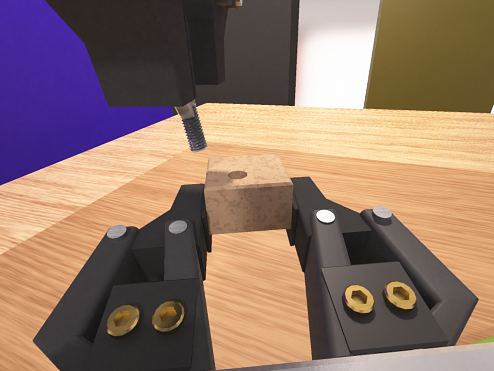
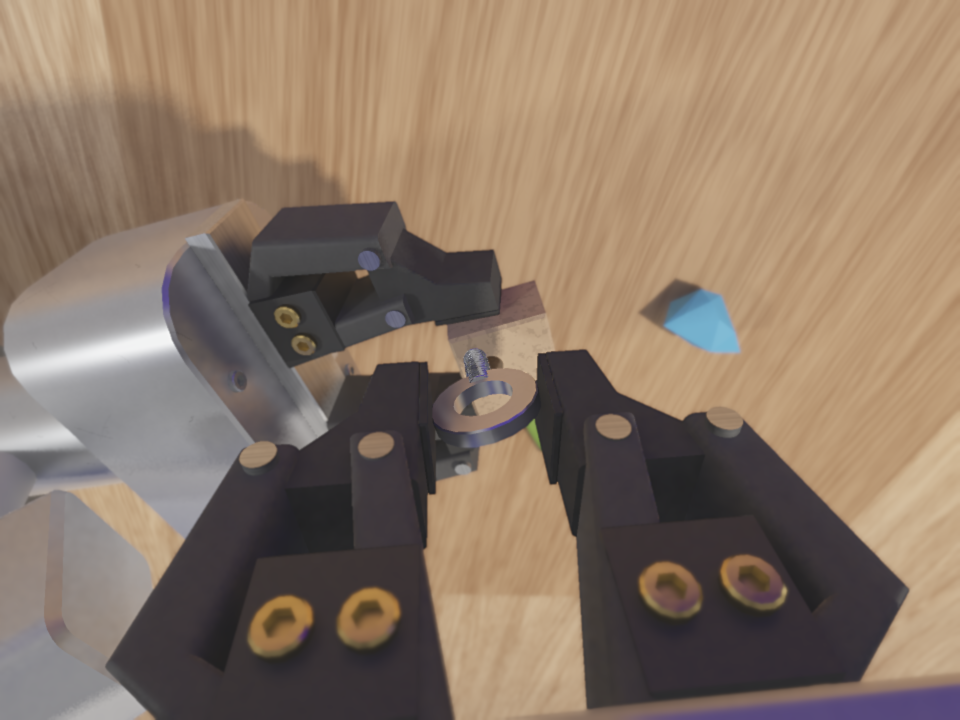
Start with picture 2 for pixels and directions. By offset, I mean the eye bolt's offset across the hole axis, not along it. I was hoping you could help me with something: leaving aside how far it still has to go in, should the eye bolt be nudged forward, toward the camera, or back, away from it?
back
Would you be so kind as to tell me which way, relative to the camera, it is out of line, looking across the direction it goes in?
Toward the camera
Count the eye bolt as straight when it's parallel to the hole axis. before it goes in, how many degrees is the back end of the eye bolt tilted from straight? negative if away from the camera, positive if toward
+10°
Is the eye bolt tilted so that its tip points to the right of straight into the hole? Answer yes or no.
no
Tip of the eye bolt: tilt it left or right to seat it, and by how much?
Right by 3°
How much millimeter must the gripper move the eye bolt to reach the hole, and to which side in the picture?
3.2 mm to the right
